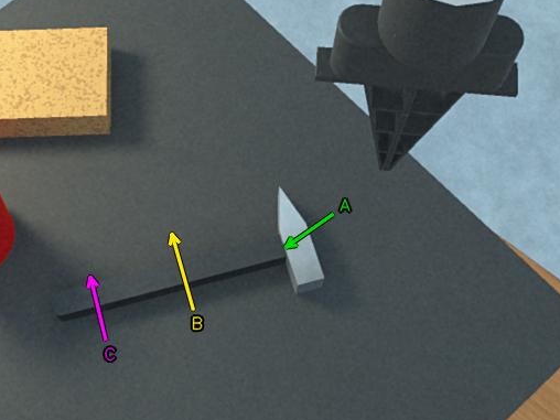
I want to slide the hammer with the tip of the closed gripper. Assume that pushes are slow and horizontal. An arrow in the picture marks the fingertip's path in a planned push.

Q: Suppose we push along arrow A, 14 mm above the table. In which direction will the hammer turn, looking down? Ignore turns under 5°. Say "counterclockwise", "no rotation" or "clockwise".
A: no rotation
